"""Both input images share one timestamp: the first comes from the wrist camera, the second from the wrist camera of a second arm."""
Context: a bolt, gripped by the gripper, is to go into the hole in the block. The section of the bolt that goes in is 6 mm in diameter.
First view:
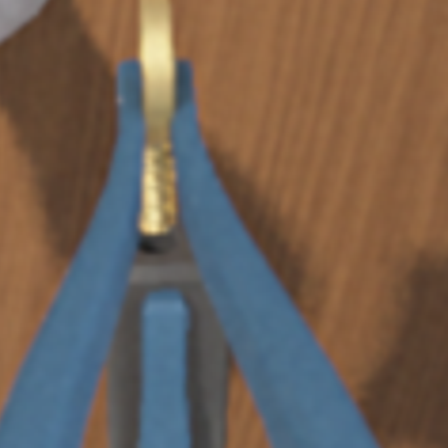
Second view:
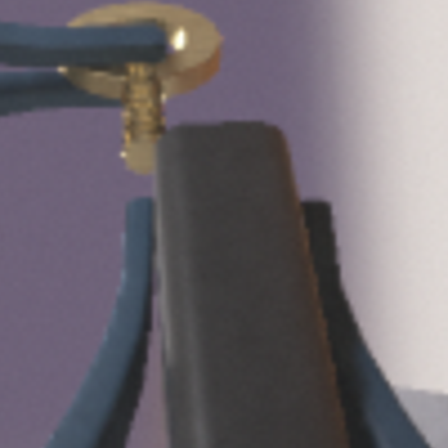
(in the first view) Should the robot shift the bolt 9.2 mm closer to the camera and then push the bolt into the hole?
Not yet. That move goes the wrong way. Shift the bolt 9.2 mm farther from the camera. Then push it straight in.

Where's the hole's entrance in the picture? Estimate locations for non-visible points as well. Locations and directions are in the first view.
(154, 237)

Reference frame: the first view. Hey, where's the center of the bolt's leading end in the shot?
(154, 220)

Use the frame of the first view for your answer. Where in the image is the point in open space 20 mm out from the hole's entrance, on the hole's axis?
(154, 143)

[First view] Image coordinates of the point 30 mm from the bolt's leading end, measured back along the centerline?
(155, 61)

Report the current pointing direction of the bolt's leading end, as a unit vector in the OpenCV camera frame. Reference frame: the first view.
[0.05, 0.83, 0.56]

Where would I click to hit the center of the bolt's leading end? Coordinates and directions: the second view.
(145, 156)

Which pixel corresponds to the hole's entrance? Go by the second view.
(219, 203)

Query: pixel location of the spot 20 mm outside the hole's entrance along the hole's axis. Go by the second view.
(210, 122)

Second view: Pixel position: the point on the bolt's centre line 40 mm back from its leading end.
(138, 19)

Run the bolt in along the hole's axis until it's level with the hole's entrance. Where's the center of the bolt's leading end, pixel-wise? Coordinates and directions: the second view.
(148, 206)

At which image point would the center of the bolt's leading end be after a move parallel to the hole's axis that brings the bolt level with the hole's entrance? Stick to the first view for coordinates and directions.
(154, 276)
